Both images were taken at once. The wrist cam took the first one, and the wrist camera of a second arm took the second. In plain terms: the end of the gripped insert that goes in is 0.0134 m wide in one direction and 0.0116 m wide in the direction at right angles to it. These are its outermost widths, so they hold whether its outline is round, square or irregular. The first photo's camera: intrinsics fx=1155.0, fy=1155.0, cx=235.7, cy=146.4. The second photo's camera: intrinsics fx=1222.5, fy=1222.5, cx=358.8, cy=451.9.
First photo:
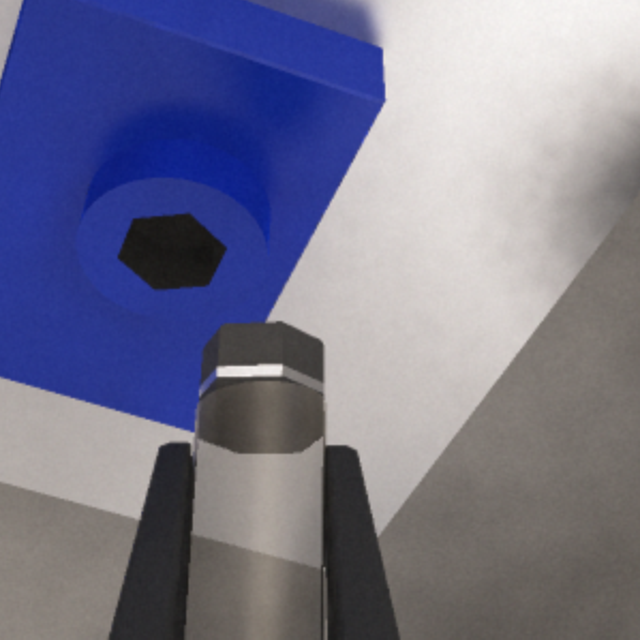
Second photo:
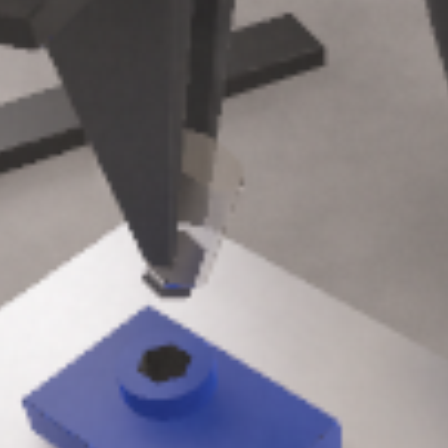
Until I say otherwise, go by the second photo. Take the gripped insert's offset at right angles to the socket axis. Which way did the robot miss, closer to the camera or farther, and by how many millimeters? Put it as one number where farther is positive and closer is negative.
+10.9 mm
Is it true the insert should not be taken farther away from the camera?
Yes
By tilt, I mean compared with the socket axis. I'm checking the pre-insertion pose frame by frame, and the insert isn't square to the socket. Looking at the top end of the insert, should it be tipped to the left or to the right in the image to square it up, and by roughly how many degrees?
To the left, about 18°
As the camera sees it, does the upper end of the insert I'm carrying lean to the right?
Yes
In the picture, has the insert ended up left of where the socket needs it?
No
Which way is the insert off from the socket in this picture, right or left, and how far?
Right, 4.9 mm
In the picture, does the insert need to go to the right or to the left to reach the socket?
It needs to go to the left.
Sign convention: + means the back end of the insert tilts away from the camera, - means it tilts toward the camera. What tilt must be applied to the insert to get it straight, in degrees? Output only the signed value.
+12
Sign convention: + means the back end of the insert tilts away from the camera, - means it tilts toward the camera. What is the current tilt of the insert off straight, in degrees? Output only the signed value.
-12
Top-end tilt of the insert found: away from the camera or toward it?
The top end is tilted 12° toward the camera.
